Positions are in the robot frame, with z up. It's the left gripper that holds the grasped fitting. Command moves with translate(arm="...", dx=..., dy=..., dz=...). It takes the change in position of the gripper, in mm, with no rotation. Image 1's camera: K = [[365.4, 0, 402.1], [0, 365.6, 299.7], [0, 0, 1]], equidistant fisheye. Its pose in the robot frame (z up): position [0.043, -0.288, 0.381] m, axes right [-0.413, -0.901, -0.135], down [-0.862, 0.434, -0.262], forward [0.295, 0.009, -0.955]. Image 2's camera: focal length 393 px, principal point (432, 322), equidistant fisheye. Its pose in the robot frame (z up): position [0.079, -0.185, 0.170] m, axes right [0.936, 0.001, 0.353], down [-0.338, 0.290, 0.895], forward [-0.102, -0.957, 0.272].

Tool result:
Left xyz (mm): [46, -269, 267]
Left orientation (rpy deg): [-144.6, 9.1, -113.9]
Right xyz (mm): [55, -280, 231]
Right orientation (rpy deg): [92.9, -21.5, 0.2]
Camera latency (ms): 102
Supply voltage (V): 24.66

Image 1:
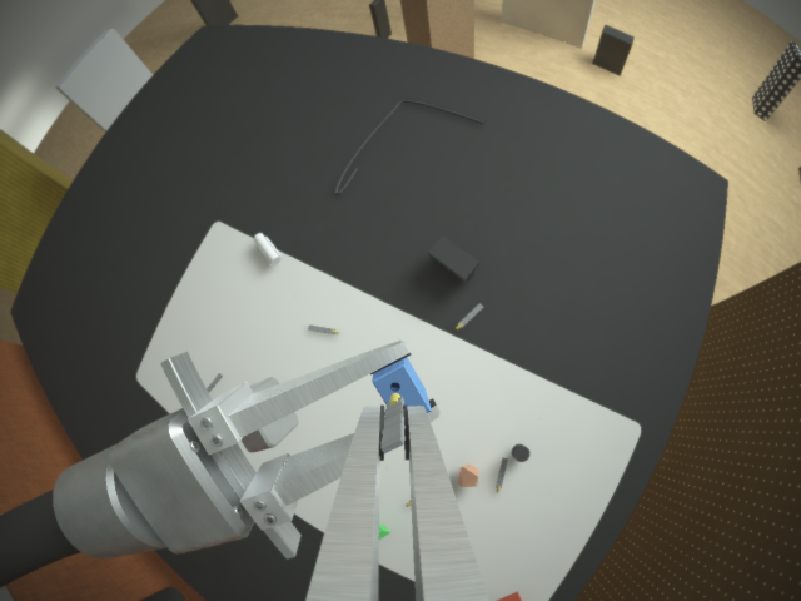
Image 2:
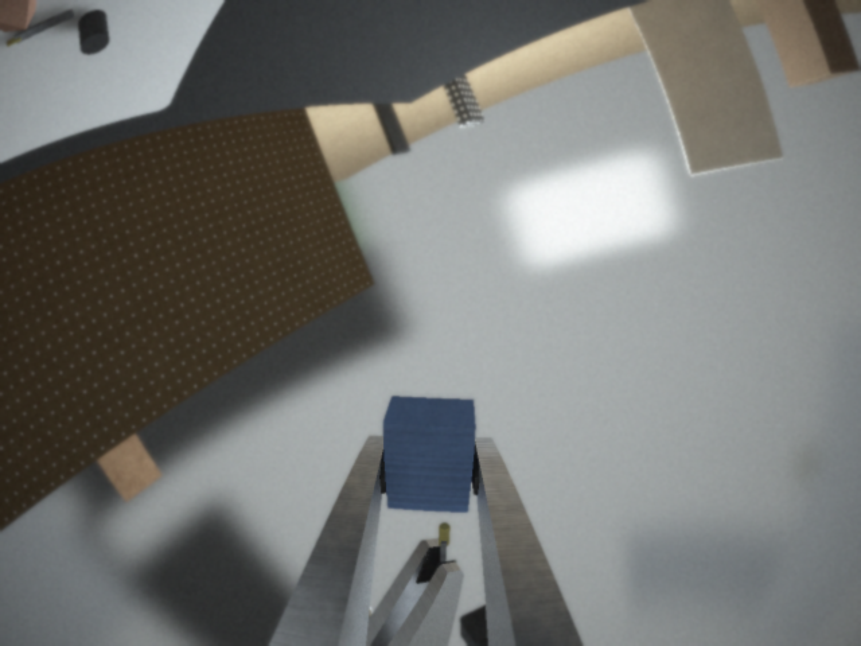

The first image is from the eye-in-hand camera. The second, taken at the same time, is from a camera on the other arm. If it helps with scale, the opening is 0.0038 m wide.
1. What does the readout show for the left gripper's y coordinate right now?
-269

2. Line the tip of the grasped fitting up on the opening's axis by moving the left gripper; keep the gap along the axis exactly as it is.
translate(arm="left", dx=0, dy=0, dz=0)
